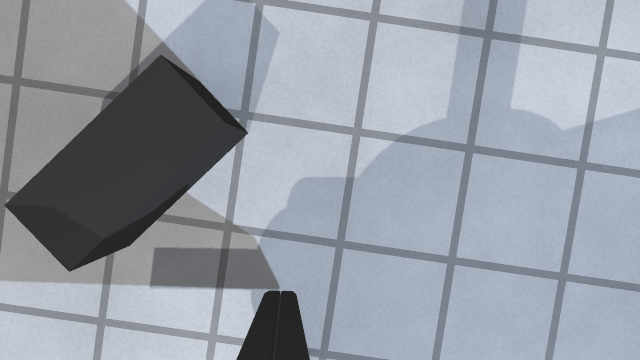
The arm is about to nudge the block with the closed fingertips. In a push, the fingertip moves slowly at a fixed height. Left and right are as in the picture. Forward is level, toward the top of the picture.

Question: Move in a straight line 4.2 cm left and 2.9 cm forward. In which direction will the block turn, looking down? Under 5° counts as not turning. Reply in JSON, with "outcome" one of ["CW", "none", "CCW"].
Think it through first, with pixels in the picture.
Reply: The push goes from (281, 298) to (126, 192).
In the picture, it goes mostly left.
The center of mass is at (142, 164). Projected to the push's height, it's at (155, 164).
The push's line passes below the center of mass.
Pushing left, below the center of mass, turns it clockwise.
Answer: {"outcome": "CW"}

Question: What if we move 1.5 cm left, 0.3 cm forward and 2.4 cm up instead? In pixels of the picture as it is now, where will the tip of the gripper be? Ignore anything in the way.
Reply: (202, 321)

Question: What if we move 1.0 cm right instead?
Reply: (317, 298)
